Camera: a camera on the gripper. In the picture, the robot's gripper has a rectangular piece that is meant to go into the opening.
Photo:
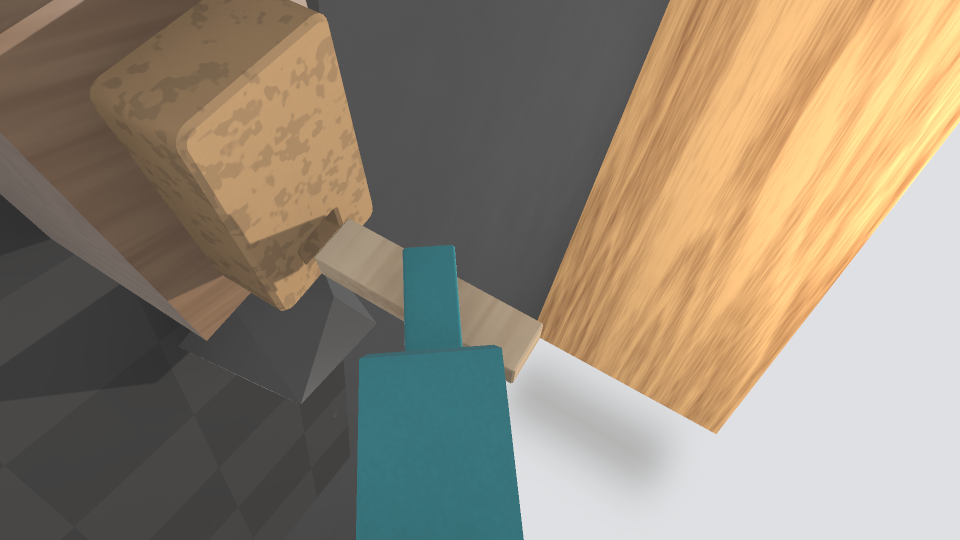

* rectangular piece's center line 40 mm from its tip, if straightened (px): (507, 342)
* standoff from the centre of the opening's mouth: 3.3 mm
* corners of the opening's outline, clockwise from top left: (335, 208), (342, 228), (308, 267), (299, 248)
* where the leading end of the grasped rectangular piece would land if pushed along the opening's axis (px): (321, 238)

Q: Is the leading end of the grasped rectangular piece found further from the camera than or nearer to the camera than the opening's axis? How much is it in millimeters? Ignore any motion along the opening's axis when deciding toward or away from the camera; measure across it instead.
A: 0.0 mm

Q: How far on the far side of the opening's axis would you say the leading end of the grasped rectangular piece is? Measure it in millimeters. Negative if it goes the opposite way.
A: 0.0
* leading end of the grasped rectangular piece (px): (334, 245)
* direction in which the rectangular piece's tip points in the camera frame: [-0.85, -0.46, 0.25]

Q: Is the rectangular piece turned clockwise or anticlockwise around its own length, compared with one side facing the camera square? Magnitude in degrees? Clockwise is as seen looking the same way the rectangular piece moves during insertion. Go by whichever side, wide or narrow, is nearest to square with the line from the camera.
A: clockwise, 22°
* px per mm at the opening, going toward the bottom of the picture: 5.0
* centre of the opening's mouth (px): (321, 238)
